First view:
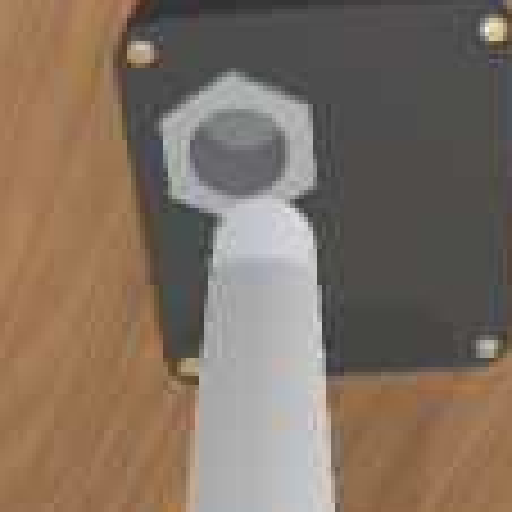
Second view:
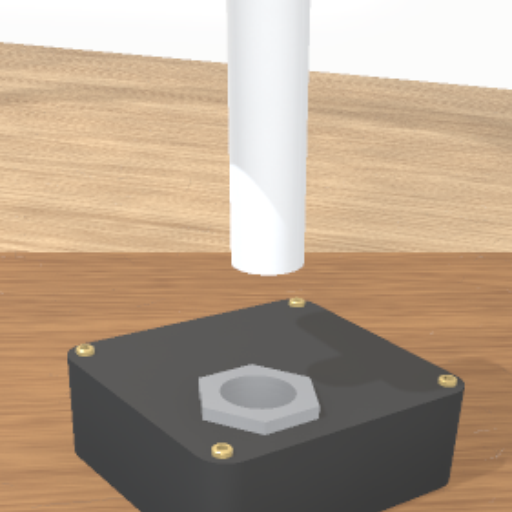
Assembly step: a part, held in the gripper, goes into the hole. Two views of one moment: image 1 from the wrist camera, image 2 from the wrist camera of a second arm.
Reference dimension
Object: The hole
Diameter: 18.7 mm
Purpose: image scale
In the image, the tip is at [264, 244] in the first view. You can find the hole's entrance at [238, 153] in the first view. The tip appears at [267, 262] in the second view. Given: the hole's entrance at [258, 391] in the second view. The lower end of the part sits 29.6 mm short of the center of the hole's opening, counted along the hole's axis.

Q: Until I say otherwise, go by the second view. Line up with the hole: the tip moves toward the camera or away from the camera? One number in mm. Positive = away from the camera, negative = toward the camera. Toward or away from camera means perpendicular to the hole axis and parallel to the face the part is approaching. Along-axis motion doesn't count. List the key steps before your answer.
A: The second view: tip at [267, 262], hole at [258, 391]
The first view: tip at [264, 244], hole at [238, 153]
Let g be the gap along the axis, d the offset away from the second view's camera, and s the offset to the right in the second view
s ≈ 1.0 mm
In the second view it looks 29.6 mm out along the axis: 0.9 g + 0.43 d = 29.6
In the first view it looks 5.4 mm across the axis (right is positive): 0.89 d - 0.46 s = 5.4
Solving: g = 29.7 mm, d = 6.6 mm
Answer: -6.6
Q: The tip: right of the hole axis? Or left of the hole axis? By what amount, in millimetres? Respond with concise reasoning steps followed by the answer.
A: Tip at [267, 262], hole at [258, 391]
Gap along the axis ≈ 29.6 mm
Pushed straight in, it lands at [262, 380]
Its miss has a component of 4.0 px right
Scale that way ≈ 4.08 px/mm
Offset = 4.0 / 4.08 = 1.0 mm
Answer: right, 1.0 mm
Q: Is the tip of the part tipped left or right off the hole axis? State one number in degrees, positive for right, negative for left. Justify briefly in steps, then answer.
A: Tip at [267, 262]
50 mm back along its center line: [268, 17]
If it were straight, that would be at [277, 17]
The difference has a component of 9.3 px left
At about 4.96 px/mm, that's 9.3 / 4.96 = 1.9 mm
Its tail end leans asin(1.9 / 50) = 2° that way, so its tip points right
Answer: 2
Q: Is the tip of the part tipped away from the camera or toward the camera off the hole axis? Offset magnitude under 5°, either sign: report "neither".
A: neither
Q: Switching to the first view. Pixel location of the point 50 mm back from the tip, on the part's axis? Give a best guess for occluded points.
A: [261, 411]
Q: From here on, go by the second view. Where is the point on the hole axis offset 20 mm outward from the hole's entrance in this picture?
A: [261, 312]
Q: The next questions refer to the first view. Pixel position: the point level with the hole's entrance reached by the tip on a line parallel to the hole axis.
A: [265, 173]
